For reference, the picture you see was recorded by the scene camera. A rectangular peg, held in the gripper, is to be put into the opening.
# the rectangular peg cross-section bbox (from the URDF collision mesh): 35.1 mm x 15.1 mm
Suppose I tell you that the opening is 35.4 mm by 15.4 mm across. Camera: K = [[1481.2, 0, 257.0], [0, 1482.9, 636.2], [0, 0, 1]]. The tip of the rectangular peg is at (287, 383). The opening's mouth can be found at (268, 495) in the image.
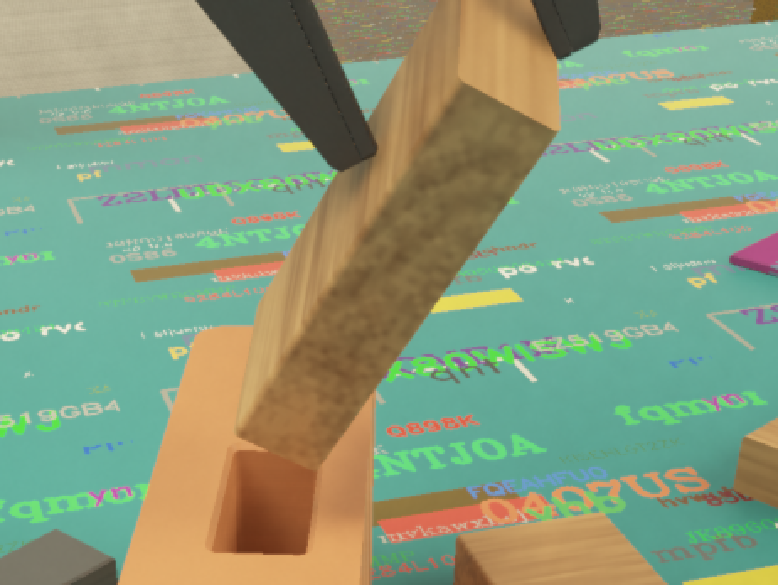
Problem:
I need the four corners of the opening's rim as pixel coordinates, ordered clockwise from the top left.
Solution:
(234, 445), (319, 446), (306, 552), (210, 549)

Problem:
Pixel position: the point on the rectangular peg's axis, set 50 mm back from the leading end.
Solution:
(444, 140)

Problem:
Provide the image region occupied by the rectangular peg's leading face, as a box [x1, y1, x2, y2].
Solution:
[232, 301, 336, 473]

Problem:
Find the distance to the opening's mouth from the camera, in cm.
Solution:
25.2 cm

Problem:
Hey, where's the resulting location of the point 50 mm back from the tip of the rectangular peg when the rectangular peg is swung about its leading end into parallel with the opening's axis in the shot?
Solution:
(282, 68)

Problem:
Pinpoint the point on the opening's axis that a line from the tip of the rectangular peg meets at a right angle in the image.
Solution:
(265, 395)

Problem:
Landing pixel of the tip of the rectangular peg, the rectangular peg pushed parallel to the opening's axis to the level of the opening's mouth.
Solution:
(288, 482)

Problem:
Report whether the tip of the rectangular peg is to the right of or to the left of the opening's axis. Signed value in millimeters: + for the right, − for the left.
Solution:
3.6

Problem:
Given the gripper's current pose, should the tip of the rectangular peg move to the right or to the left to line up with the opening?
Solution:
left

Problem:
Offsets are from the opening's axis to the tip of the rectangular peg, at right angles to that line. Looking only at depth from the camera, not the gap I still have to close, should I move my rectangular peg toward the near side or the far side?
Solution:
Toward the near side.

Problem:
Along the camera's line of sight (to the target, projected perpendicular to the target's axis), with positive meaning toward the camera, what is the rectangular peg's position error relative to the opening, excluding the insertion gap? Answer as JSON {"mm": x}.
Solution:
{"mm": -4.2}

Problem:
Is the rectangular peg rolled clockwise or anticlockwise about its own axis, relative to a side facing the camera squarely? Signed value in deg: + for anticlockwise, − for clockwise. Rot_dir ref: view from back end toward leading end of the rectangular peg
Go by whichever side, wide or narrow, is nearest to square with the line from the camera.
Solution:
15

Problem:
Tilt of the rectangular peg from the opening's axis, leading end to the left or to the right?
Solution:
left

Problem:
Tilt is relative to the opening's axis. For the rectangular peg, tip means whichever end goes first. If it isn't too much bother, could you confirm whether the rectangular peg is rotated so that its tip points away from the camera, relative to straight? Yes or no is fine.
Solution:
Yes

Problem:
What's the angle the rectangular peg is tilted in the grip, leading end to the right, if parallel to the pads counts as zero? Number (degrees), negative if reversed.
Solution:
-52

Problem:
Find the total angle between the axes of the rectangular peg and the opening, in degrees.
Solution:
31 degrees
